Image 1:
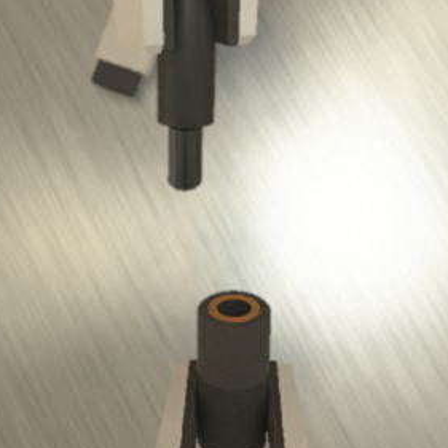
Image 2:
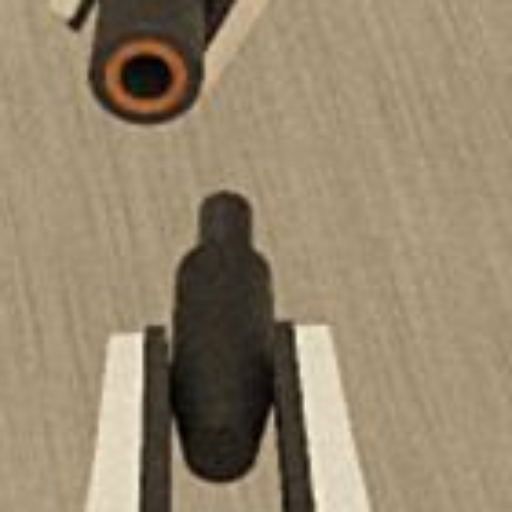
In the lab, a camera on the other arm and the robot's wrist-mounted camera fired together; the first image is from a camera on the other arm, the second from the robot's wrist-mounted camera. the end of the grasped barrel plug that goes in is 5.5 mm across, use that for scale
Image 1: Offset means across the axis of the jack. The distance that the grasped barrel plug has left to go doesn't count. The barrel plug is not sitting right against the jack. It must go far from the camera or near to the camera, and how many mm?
Far from the camera, by 2.9 mm.
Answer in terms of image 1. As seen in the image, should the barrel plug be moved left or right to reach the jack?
Right
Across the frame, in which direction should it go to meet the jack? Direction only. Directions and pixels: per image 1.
right
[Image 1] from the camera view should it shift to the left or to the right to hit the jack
to the right
